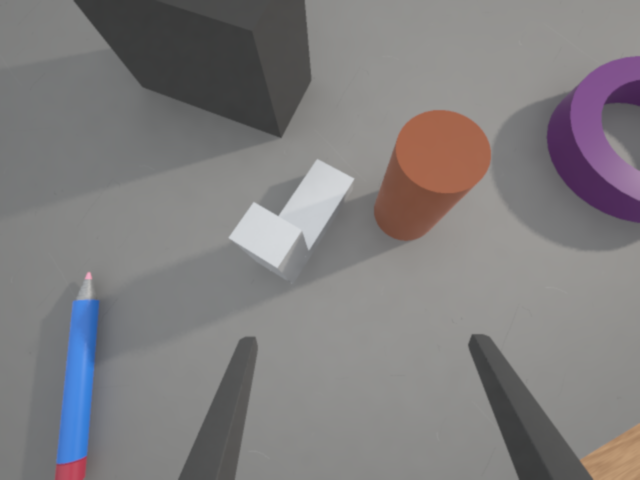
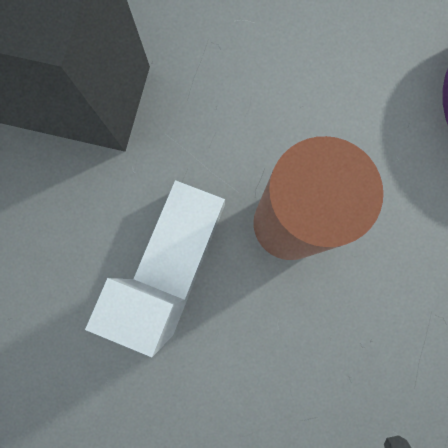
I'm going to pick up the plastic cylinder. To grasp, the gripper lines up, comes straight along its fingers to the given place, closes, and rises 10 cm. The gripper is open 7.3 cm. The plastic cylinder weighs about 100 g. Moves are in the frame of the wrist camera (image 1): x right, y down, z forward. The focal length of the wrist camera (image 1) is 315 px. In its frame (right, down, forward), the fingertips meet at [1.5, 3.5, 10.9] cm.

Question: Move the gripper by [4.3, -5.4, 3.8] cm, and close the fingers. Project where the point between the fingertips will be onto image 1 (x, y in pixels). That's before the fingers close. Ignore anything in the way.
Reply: [444, 199]

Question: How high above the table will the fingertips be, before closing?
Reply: 7.2 cm

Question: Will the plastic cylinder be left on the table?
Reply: Yes.

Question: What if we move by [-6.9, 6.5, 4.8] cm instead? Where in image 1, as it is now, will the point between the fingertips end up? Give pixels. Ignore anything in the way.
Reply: [210, 441]

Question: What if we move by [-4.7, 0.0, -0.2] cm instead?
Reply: [223, 343]
